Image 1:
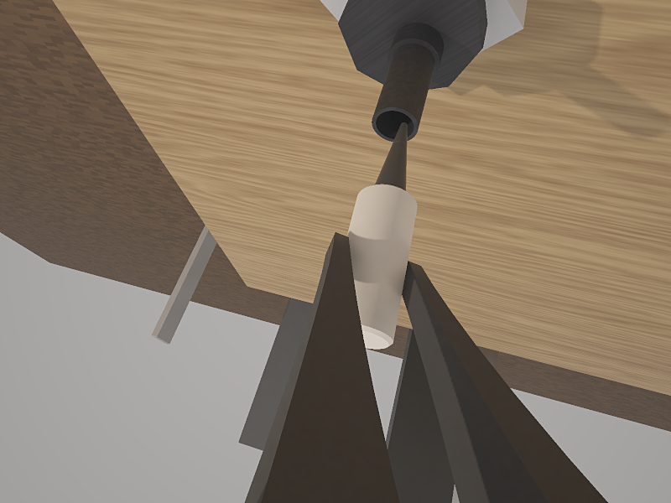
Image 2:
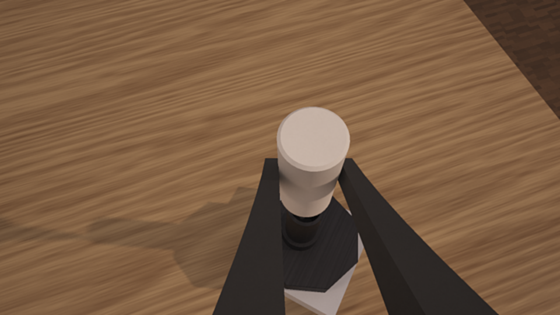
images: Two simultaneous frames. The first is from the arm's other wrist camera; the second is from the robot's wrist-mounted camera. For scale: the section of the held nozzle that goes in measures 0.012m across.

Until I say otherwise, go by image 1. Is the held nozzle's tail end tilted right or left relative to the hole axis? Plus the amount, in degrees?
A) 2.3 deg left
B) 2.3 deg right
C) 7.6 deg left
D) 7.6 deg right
B
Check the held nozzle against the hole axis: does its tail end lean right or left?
right
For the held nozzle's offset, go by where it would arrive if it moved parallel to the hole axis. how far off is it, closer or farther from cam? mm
closer, 4.5 mm
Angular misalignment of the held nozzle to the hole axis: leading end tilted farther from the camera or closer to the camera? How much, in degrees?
farther, 1.4 deg
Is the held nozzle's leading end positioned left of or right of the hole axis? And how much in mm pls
right, 3.3 mm
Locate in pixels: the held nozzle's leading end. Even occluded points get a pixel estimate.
(404, 124)
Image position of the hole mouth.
(394, 125)
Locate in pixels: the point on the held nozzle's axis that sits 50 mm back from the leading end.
(377, 243)
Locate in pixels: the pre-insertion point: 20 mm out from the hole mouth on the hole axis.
(382, 167)
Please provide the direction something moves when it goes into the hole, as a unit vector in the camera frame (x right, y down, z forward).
[0.28, -0.87, 0.42]
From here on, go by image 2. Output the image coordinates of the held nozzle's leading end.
(302, 216)
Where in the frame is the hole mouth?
(306, 207)
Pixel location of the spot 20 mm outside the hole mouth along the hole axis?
(309, 193)
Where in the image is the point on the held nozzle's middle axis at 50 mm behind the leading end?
(307, 177)
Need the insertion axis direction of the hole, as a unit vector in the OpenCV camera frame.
[0.00, 0.43, 0.90]
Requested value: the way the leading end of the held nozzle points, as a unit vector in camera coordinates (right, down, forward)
[0.03, 0.40, 0.91]
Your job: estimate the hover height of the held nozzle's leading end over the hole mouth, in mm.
2.8 mm
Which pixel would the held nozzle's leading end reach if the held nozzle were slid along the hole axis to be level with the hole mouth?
(301, 218)
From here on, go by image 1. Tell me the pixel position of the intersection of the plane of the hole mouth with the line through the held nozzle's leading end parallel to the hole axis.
(405, 119)
